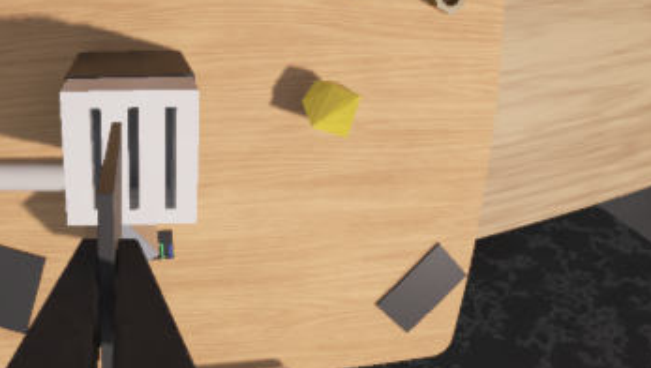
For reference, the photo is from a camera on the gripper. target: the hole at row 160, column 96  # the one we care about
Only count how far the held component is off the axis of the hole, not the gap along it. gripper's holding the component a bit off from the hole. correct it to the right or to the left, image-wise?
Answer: to the left
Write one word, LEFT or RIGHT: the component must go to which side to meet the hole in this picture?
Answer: LEFT
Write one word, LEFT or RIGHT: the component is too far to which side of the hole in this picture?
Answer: RIGHT
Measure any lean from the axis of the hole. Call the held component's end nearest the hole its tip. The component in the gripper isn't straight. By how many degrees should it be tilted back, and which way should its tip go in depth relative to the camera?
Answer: 4°, tip toward the camera
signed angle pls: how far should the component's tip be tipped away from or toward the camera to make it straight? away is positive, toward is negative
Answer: -4°
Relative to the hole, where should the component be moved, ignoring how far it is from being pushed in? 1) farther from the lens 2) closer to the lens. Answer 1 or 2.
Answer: 1
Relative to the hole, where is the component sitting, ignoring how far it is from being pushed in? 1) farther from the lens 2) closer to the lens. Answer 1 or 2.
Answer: 2
